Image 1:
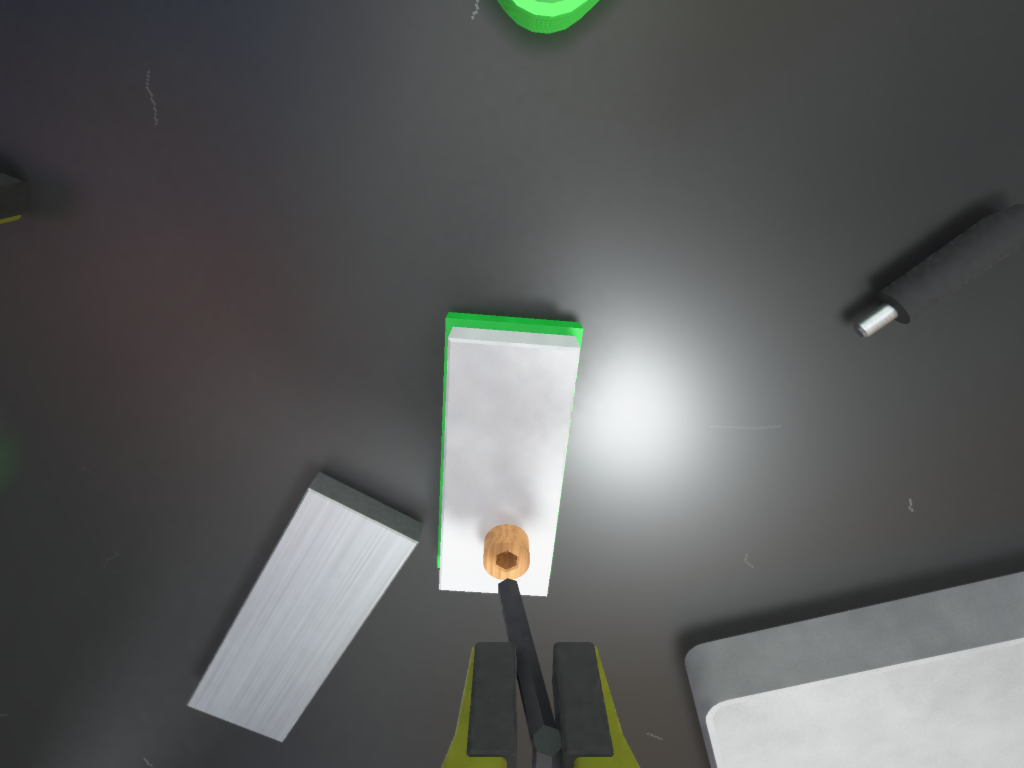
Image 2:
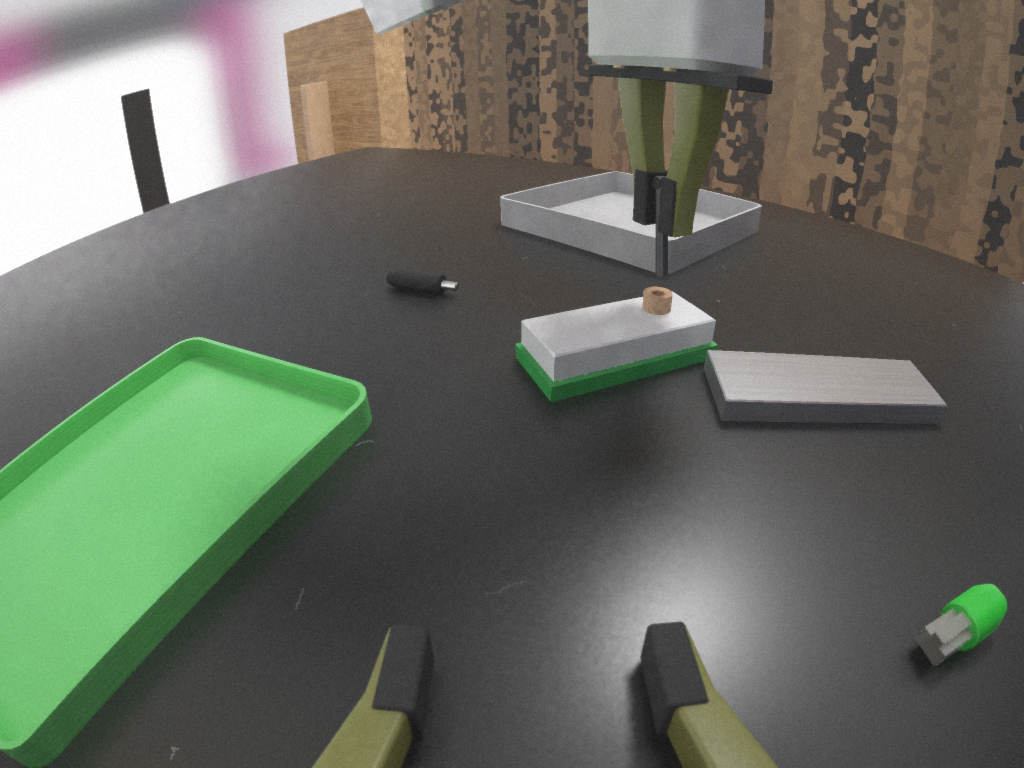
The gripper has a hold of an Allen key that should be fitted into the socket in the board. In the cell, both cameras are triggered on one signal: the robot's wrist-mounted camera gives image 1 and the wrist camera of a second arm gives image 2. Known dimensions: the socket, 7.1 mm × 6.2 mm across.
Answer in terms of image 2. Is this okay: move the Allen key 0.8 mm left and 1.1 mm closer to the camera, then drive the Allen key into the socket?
No. Swing the Allen key's back end 5 degrees right and 11 degrees closer to the camera, pivoting on its tip. Twist it 5 degrees clockwise, as seen from its back end. Then make that move, and guide it straight in.
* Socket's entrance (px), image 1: x=506, y=561
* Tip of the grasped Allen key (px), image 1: x=507, y=585
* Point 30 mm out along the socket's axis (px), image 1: x=505, y=645
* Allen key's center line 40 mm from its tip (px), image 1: x=541, y=727
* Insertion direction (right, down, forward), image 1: [0.00, -0.36, 0.93]
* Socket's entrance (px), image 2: x=658, y=292
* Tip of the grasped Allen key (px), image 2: x=661, y=276
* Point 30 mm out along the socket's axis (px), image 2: x=663, y=233
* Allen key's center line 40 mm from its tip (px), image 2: x=661, y=192
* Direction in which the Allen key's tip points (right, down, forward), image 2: [0.06, 0.93, 0.36]
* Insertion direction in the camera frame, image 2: [0.02, 0.84, 0.54]
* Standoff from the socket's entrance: 8.3 mm
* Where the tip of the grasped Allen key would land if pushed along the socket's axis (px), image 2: x=660, y=291
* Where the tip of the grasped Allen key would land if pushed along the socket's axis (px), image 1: x=507, y=565

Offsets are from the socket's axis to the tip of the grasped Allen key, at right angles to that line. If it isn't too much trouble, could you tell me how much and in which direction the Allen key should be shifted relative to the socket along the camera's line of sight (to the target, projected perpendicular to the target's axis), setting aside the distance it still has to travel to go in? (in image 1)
1.4 mm toward the camera

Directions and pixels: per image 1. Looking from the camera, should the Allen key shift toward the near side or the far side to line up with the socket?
Near side
